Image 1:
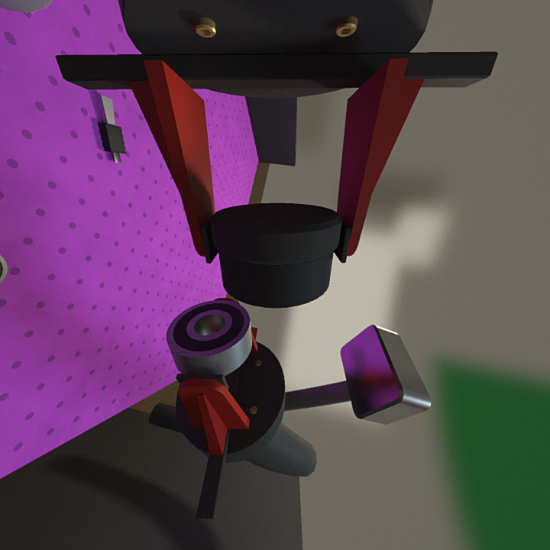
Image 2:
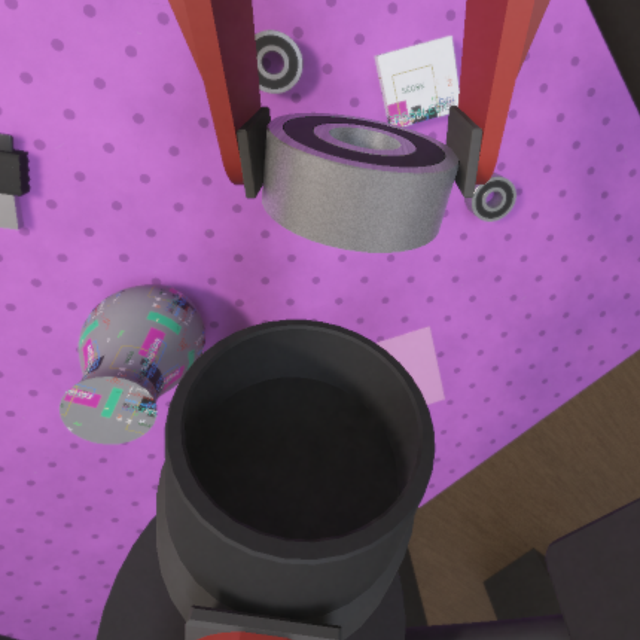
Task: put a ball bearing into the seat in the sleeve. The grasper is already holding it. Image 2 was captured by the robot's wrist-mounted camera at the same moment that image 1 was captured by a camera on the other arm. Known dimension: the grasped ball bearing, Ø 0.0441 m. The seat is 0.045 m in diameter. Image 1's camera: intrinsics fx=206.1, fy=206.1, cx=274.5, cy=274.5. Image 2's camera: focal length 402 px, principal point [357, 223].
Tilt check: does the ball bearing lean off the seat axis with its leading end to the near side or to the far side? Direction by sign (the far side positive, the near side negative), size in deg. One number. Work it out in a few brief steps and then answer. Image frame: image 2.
If it were straight, the ball bearing would be seen about 67° from end-on
It's seen about 66° from end-on
Its tail end leans 67 - 66 = 1° to the near side, so its leading end points to the far side
So: 1
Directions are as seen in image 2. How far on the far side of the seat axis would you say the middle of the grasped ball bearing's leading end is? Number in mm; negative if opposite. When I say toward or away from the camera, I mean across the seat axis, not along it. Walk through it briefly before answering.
Image 2: leading end at [352, 205], seat at [308, 406]
Image 1: leading end at [209, 323], seat at [276, 277]
Let g be the gap along the axis, d the offset away from image 2's camera, and s the offset to the right in image 2
s ≈ -0.3 mm
In image 2 it looks 46.1 mm out along the axis: 0.63 g + 0.78 d = 46.1
In image 1 it looks 25.5 mm out along the axis: 0.88 g + 0.02 d + 0.47 s = 25.5
Solving: g = 28.3 mm, d = 36.2 mm
So: 36.2
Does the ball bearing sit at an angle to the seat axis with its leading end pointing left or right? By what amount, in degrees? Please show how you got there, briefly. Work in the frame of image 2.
Leading end at [352, 205]
10 mm back along its center line: [359, 167]
If it were straight, that would be at [361, 168]
The difference has a component of 1.4 px left
At about 4.21 px/mm, that's 1.4 / 4.21 = 0.3 mm
Its tail end leans asin(0.3 / 10) = 2° that way, so its leading end points right
So: right, 2 degrees
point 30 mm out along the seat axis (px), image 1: [276, 324]
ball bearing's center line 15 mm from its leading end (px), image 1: [214, 343]
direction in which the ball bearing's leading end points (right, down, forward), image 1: [-0.01, -0.87, -0.49]
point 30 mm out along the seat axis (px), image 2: [336, 282]
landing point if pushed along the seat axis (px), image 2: [332, 296]
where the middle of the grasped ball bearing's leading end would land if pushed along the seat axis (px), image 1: [201, 278]
